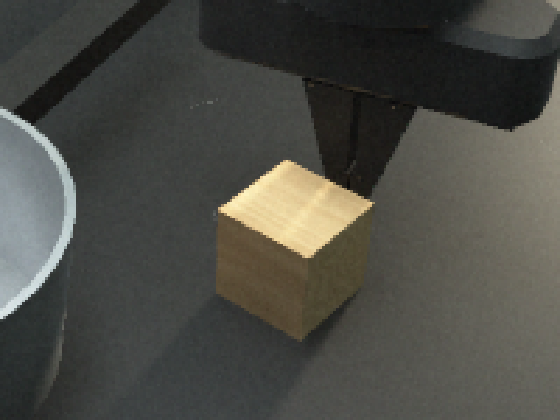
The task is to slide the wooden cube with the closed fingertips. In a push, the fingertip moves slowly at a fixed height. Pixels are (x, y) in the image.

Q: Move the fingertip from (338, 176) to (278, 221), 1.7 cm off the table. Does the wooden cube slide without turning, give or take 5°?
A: No
